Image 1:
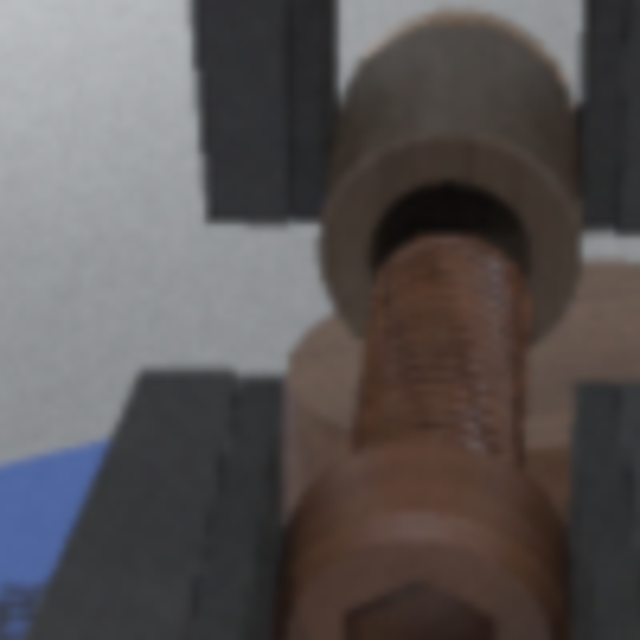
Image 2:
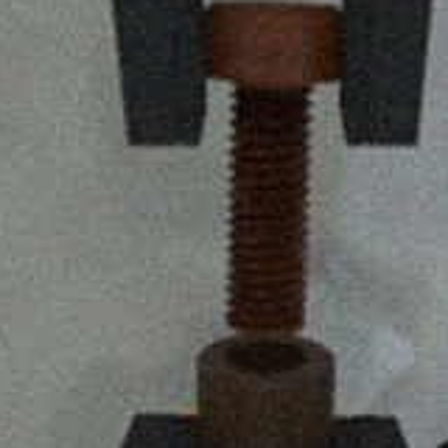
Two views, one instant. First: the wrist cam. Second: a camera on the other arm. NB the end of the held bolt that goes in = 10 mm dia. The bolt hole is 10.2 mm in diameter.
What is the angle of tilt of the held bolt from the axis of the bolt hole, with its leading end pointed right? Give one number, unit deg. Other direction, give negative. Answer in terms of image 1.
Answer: 0.9

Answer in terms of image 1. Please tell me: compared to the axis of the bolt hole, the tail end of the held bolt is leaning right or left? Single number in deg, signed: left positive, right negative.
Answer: 0.9

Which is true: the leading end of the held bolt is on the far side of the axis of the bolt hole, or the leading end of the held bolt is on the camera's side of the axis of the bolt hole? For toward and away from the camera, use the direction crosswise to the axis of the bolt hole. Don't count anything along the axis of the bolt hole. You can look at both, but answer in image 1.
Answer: Far side

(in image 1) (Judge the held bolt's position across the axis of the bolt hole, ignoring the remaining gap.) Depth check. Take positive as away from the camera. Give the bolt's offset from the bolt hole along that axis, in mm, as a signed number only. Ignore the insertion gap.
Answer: +1.7

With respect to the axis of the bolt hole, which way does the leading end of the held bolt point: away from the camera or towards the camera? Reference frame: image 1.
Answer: Towards

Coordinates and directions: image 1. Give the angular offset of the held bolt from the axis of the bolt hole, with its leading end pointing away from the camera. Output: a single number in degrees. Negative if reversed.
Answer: -4.9
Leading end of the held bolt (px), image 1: (450, 302)
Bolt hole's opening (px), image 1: (450, 256)
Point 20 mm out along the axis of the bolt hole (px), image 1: (442, 395)
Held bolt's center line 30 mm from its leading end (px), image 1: (425, 577)
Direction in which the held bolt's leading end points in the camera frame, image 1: [0.02, -0.48, 0.88]
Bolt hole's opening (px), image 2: (266, 356)
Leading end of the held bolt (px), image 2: (265, 326)
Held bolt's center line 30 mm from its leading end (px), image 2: (272, 65)
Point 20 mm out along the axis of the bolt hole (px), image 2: (267, 191)
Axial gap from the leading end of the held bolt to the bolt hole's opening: 3.2 mm
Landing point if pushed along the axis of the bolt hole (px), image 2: (265, 351)
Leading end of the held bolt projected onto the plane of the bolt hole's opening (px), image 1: (451, 281)
